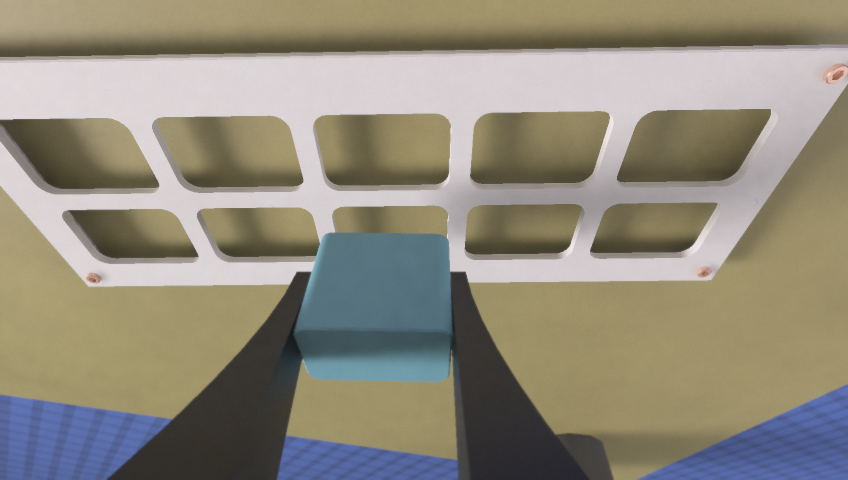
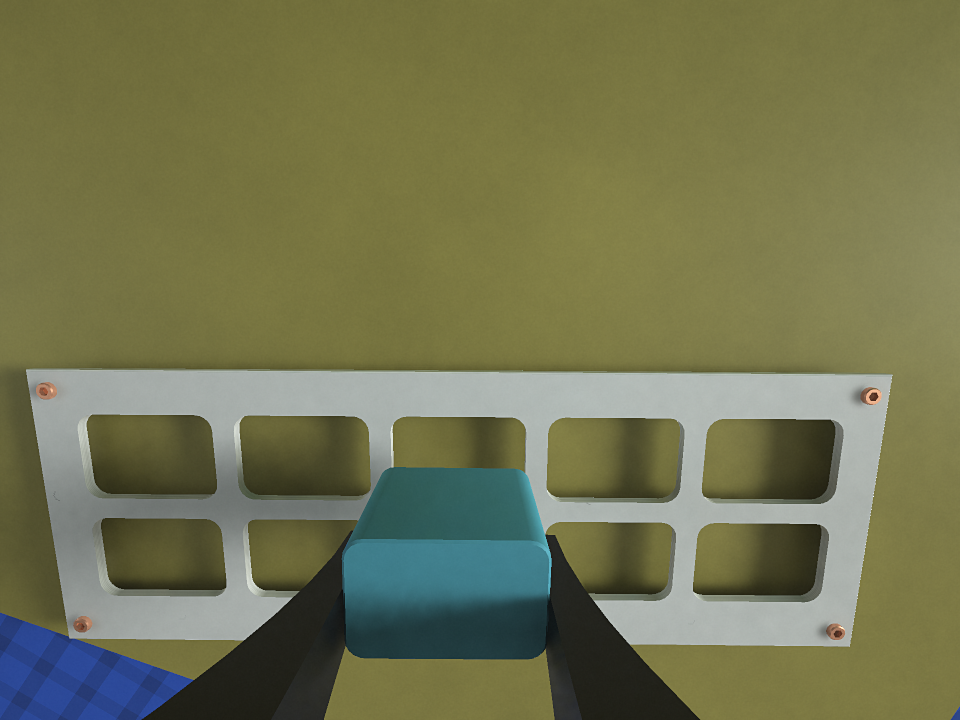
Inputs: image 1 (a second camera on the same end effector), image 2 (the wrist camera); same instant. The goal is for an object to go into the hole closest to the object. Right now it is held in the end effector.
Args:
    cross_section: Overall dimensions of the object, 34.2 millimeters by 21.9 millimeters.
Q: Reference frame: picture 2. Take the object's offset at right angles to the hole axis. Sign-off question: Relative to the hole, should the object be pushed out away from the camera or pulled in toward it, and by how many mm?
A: In toward the camera, 5.8 mm
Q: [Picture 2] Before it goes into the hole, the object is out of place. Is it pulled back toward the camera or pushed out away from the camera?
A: Pushed out
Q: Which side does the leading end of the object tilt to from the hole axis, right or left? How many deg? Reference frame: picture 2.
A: Left, 1 degree
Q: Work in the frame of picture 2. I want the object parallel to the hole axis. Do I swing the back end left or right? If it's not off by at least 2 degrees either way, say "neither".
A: neither
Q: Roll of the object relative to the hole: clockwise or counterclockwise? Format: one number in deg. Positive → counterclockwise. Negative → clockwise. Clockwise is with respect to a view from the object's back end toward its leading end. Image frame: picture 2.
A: -1
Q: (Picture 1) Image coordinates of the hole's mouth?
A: (391, 235)
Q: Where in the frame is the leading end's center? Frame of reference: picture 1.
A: (387, 260)
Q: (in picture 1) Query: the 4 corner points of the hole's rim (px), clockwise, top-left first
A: (329, 206), (448, 205), (446, 260), (341, 261)
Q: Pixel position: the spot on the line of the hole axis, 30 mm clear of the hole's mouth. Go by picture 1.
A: (385, 310)
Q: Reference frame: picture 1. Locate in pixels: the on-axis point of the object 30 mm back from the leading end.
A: (375, 356)
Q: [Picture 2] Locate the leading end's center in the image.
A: (454, 512)
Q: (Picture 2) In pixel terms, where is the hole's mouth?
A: (458, 459)
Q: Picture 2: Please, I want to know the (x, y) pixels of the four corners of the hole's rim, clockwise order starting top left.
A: (390, 416), (526, 417), (524, 501), (392, 500)
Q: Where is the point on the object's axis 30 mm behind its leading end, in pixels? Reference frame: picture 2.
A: (446, 600)
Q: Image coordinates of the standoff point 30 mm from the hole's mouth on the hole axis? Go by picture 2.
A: (450, 516)
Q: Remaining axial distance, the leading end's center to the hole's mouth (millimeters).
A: 17.2 mm
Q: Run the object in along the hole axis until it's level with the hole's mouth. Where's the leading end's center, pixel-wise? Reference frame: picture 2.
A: (458, 480)
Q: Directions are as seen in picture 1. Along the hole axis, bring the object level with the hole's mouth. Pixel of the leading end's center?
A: (390, 221)
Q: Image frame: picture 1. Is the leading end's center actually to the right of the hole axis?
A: No
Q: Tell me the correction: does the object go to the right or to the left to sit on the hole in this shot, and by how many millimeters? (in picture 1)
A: To the right, 0.7 millimeters
